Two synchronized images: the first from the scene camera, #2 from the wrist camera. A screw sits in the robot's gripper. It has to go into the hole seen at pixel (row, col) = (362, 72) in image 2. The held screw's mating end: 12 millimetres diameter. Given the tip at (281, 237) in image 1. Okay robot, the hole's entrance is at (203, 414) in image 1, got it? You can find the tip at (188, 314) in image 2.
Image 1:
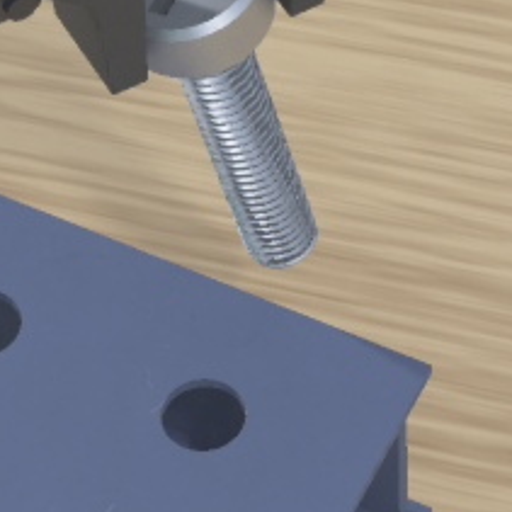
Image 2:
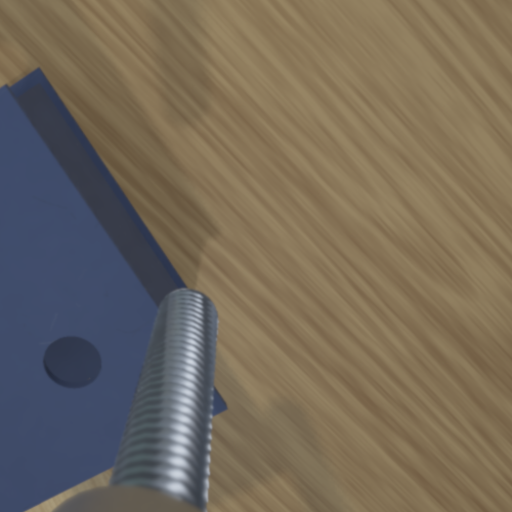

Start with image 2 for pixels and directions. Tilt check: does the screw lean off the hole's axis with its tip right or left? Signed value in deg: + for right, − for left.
10
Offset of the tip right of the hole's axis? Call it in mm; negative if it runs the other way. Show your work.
Tip at (188, 314), hole at (72, 362)
Gap along the axis ≈ 8.5 mm
Pushed straight in, it lands at (184, 294)
Its miss has a component of 110.9 px right
Scale that way ≈ 4.59 px/mm
Offset = 110.9 / 4.59 = 24.2 mm
Final answer: 24.2
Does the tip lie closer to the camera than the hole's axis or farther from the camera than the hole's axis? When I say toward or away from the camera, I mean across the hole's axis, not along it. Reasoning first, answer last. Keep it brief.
Image 2: tip at (188, 314), hole at (72, 362)
Image 1: tip at (281, 237), hole at (203, 414)
Let g be the gap along the axis, d the offset away from image 2's camera, and s the offset to the right in image 2
s ≈ 24.2 mm
In image 2 it looks -13.0 mm out along the axis: 0.55 g + 0.82 d - 0.13 s = -13.0
In image 1 it looks 26.3 mm out along the axis: 0.54 g - 0.77 d + 0.34 s = 26.3
Solving: g = 8.3 mm, d = -17.6 mm
Final answer: Closer
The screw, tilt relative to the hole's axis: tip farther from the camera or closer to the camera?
Farther
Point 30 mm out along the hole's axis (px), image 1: (192, 304)
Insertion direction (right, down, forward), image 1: [0.08, 0.62, 0.78]
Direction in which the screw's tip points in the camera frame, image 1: [0.24, 0.57, 0.79]
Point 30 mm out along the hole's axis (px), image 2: (54, 461)
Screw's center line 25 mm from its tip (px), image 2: (176, 385)
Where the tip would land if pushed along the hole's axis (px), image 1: (283, 269)
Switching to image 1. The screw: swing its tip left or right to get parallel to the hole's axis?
Left
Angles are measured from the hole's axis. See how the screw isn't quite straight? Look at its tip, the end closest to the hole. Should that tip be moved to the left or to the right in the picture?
Left
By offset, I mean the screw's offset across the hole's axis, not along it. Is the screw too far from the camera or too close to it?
Too far from the camera, by 26.2 mm.
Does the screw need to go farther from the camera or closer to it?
Closer to the camera, by 26.2 mm.
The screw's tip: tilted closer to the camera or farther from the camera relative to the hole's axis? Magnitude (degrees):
2 degrees farther
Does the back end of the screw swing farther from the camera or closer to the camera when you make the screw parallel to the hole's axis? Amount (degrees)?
2 degrees farther
